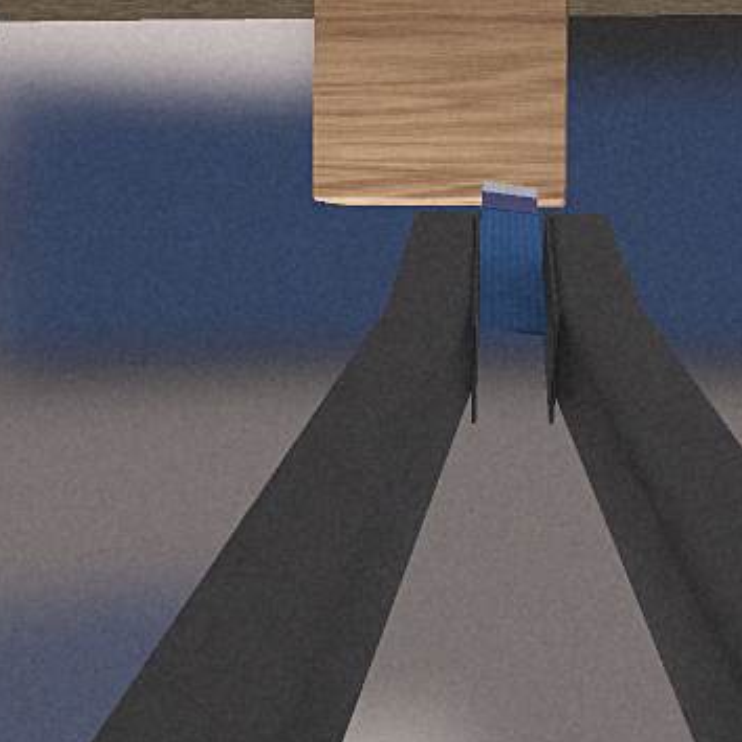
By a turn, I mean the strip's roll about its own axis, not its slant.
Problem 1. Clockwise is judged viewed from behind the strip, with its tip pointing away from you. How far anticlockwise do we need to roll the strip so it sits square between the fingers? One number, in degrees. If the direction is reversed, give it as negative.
7
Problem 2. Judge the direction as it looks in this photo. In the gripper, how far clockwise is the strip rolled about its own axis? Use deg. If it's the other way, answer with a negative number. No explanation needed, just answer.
7
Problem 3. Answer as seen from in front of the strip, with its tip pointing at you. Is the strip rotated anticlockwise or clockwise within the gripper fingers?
anticlockwise
